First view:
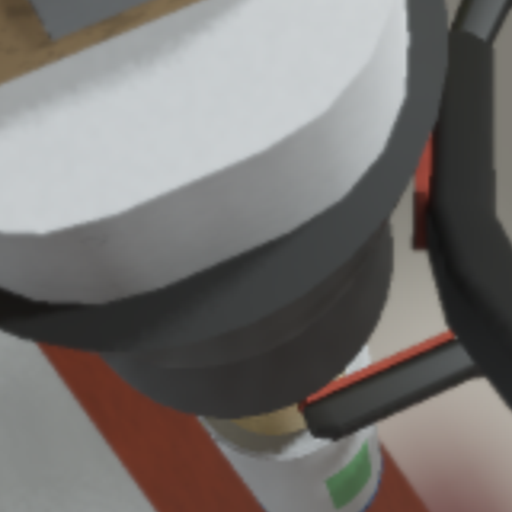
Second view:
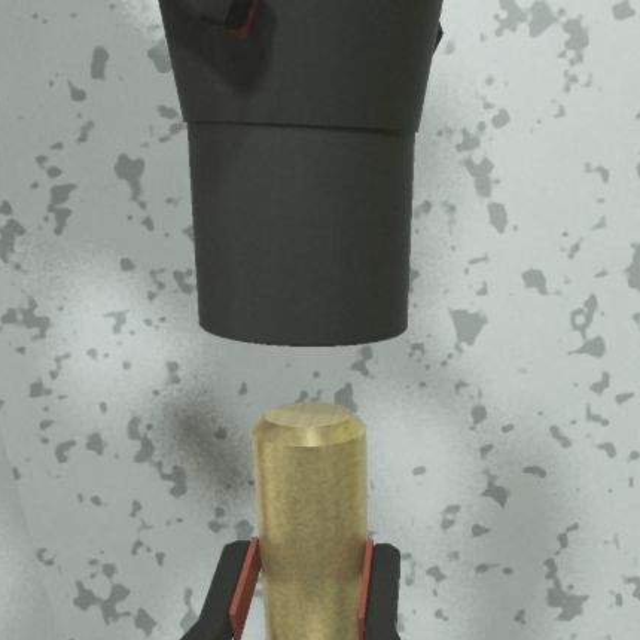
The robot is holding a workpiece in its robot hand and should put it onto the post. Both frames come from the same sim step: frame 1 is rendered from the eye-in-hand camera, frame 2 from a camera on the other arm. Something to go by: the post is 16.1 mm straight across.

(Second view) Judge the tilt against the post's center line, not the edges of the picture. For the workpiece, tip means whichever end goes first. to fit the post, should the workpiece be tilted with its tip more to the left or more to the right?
right

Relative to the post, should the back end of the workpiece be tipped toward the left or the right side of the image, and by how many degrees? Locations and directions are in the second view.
Toward the left side, 2.0 degrees

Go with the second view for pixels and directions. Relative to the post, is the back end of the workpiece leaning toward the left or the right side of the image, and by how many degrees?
Toward the right side, 2.0 degrees
